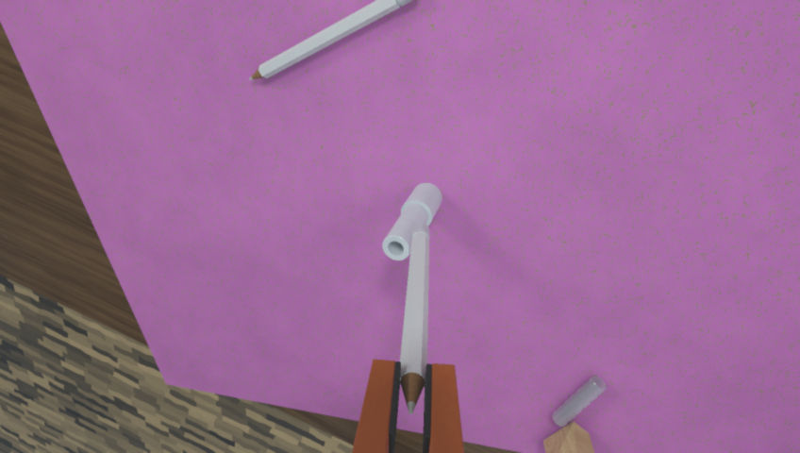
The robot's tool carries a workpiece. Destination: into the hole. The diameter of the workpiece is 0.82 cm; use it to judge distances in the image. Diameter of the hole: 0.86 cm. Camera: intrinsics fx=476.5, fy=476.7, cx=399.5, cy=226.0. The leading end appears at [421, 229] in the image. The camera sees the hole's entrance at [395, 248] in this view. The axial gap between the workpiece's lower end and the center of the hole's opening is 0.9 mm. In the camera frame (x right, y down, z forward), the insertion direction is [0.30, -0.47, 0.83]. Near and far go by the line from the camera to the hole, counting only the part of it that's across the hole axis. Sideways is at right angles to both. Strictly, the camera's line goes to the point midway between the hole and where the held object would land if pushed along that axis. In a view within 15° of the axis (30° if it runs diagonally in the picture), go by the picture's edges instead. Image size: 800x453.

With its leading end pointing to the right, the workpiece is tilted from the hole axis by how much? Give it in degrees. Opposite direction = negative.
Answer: -10

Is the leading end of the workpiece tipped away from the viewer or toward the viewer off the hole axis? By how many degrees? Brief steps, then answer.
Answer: Leading end at [421, 229]
50 mm back along its center line: [418, 282]
If it were straight, that would be at [387, 289]
The difference has a component of 18.2 px toward the viewer
At about 1.96 px/mm, that's 18.2 / 1.96 = 9.3 mm
Its back end leans asin(9.3 / 50) = 11° that way, so its leading end points away from the viewer
Answer: away, 11°

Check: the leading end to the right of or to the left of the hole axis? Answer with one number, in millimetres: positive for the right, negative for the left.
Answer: 6.1

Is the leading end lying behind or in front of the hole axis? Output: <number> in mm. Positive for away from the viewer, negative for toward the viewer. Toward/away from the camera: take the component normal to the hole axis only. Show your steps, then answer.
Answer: Leading end at [421, 229], hole at [395, 248]
Gap along the axis ≈ 0.9 mm
Pushed straight in, it lands at [421, 228]
Its miss has a component of 30.2 px toward the viewer
Scale that way ≈ 1.65 px/mm
Offset = 30.2 / 1.65 = 18.3 mm
Answer: -18.3

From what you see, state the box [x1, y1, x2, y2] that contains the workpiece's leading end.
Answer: [414, 223, 427, 235]

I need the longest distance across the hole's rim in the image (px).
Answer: 17 px

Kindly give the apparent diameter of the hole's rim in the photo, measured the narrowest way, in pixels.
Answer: 14 px
